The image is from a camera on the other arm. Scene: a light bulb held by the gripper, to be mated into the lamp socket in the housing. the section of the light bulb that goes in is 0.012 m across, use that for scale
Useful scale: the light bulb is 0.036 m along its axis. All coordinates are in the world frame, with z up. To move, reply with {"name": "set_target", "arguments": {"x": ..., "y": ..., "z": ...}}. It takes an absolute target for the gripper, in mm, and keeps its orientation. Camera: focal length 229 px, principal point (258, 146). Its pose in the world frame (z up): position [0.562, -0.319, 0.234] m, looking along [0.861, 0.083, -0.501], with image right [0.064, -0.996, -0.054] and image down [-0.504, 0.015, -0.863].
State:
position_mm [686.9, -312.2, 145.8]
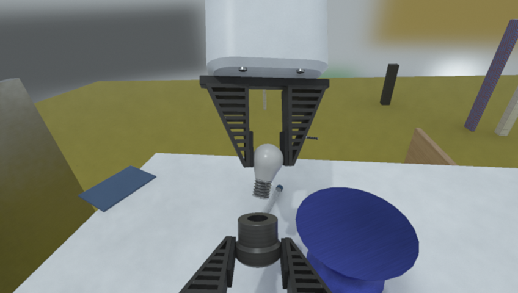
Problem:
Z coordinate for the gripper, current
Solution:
145.8 mm

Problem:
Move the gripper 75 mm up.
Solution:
{"name": "set_target", "arguments": {"x": 686.9, "y": -312.2, "z": 220.8}}
